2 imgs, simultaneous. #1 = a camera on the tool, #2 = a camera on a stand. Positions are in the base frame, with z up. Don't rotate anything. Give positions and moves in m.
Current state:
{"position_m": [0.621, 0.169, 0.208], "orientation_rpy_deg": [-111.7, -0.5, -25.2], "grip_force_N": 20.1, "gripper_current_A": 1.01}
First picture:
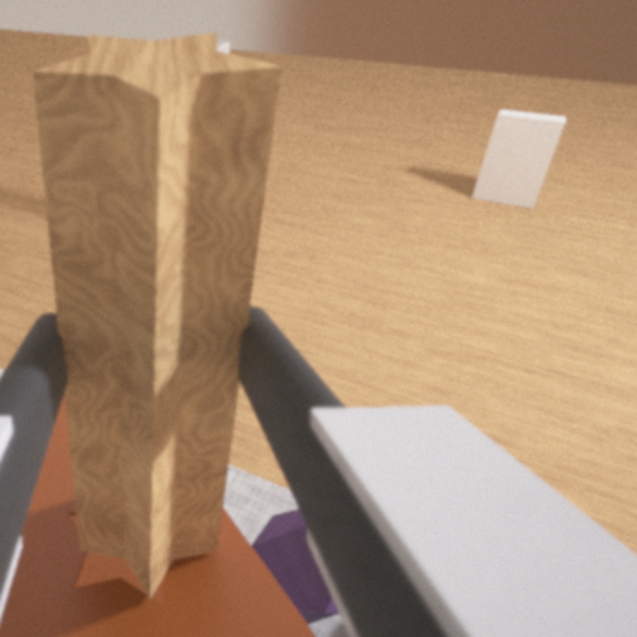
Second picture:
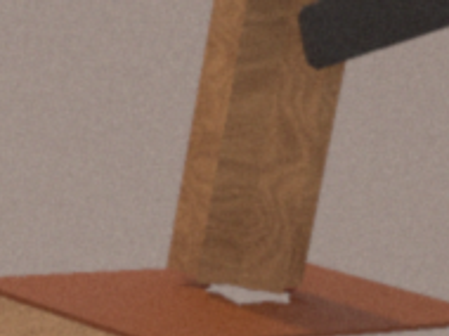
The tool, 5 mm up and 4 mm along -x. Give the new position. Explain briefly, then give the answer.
Now at [0.621, 0.169, 0.208]
Move by [-0.004, 0.000, 0.005]
x: 0.621 - 0.004 = 0.617
y: 0.169 + 0.000 = 0.169
z: 0.208 + 0.005 = 0.213
Answer: [0.617, 0.169, 0.213]
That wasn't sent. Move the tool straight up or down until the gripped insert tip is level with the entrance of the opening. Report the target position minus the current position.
[0.000, 0.000, -0.002]
